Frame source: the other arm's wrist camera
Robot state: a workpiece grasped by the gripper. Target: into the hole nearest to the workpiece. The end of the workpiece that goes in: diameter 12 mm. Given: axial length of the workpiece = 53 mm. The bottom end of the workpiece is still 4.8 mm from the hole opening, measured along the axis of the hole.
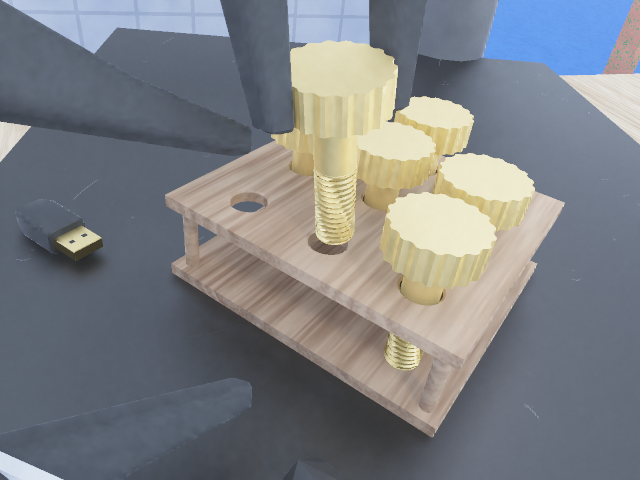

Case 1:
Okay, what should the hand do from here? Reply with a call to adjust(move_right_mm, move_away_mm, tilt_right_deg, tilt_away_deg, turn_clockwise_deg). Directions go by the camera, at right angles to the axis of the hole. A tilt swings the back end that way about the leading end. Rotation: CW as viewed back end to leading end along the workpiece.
adjust(-1.7, 1.9, 6, 8, 0)
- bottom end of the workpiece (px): (334, 232)
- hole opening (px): (328, 240)
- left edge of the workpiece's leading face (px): (316, 231)
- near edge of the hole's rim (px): (326, 253)
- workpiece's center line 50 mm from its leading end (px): (335, 80)
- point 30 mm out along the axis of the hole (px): (339, 155)
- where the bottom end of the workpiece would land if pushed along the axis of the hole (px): (333, 245)
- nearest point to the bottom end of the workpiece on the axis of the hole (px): (329, 228)
